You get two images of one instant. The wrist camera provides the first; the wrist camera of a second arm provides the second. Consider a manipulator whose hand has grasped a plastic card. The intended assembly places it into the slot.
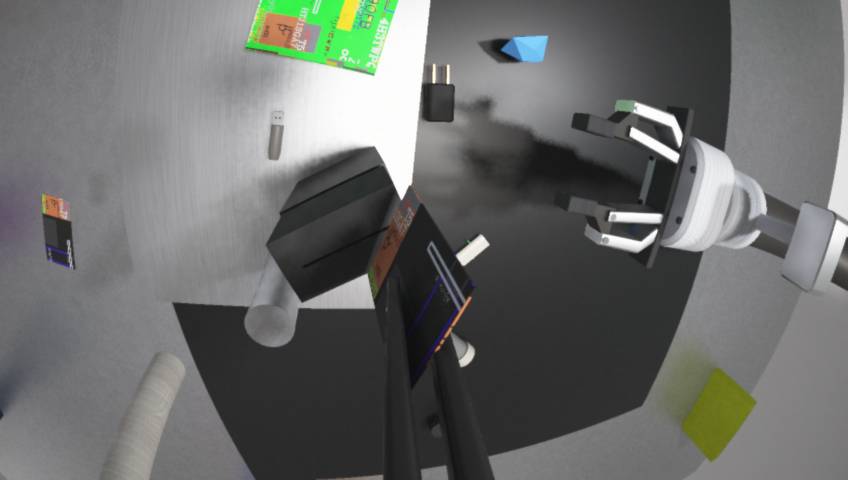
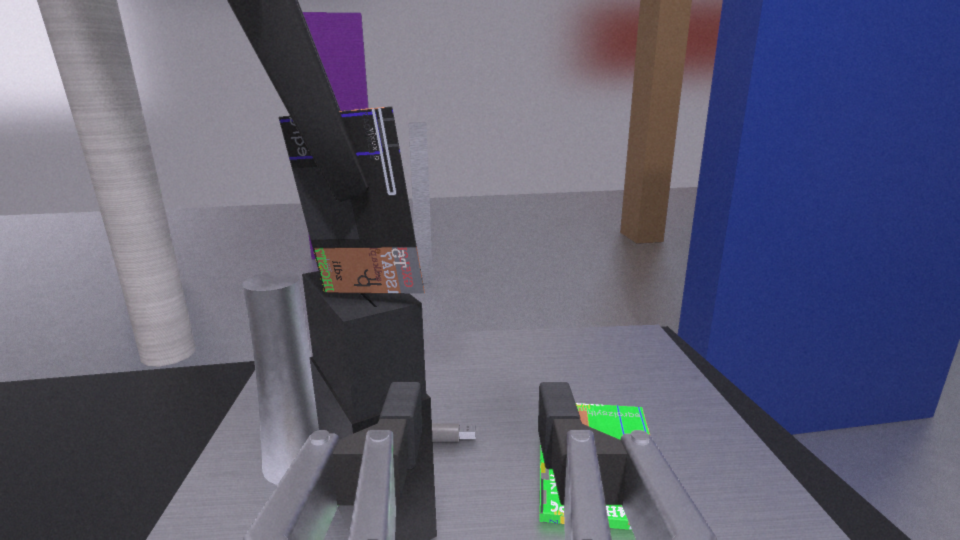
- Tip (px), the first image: [387, 231]
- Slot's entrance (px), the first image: [347, 246]
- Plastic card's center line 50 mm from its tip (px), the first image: [408, 289]
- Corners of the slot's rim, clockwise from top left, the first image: [304, 265], [392, 224], [393, 226], [305, 267]
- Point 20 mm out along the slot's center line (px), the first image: [347, 262]
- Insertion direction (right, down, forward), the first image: [-0.20, -0.37, 0.91]
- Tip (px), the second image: [373, 292]
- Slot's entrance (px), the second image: [357, 288]
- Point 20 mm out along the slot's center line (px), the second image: [354, 252]
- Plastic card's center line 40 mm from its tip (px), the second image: [356, 215]
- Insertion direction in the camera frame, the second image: [0.01, 0.94, 0.34]
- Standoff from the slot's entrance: 5.6 mm
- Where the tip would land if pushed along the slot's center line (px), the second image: [374, 303]
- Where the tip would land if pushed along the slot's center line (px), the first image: [386, 227]
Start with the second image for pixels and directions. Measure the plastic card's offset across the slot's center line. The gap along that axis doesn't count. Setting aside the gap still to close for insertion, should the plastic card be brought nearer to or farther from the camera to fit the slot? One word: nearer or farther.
farther
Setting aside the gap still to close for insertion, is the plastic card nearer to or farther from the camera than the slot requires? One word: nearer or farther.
nearer
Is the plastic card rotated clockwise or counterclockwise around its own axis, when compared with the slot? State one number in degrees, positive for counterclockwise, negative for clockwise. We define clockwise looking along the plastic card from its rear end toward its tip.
43.5
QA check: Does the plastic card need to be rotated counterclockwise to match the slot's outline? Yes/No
No
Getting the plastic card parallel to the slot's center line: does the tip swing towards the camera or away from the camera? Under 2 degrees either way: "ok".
Towards
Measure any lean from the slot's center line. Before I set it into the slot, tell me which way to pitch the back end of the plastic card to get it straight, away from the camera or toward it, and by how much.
Away from the camera by 2.6°
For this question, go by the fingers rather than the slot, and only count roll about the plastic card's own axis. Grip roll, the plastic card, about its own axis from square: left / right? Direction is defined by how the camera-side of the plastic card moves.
Left
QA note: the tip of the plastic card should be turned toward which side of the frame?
Left
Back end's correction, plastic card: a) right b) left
a
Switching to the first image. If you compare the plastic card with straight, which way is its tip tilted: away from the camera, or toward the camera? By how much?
Toward the camera, 6.9 degrees
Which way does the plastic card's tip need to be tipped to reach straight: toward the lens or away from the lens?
Away from the lens, by 6.9°.
